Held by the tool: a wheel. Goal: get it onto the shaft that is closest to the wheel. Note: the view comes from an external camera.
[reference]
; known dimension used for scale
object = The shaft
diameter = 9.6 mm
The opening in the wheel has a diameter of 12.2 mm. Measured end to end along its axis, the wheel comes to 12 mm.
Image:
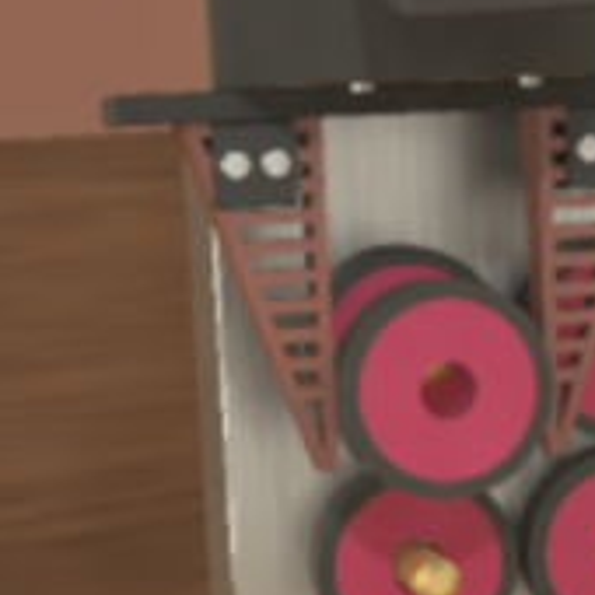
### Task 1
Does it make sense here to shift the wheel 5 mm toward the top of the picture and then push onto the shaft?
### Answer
Yes. It's already straight, so go ahead.
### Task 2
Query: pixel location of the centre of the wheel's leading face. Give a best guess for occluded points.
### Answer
[433, 385]
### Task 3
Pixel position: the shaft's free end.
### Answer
[429, 361]
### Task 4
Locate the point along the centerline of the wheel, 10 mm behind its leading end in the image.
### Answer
[445, 389]
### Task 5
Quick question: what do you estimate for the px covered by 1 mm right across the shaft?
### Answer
4.7
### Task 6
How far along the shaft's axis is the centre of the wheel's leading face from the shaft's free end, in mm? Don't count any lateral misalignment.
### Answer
Hard to tell from nearly end-on: about 0 to 33 mm. A look from the side would help.
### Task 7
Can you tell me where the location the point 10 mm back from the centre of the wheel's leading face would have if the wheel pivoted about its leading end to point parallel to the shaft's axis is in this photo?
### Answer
[444, 391]
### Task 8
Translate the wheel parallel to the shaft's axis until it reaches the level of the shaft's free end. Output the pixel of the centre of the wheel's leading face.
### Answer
[430, 384]
